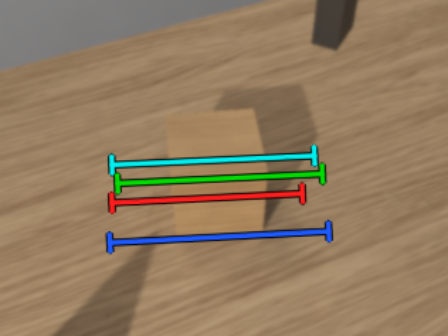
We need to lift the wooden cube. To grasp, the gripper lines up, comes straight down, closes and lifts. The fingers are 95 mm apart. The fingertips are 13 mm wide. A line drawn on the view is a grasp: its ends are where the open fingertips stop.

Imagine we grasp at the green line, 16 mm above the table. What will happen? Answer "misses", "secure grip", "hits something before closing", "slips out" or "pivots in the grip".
secure grip
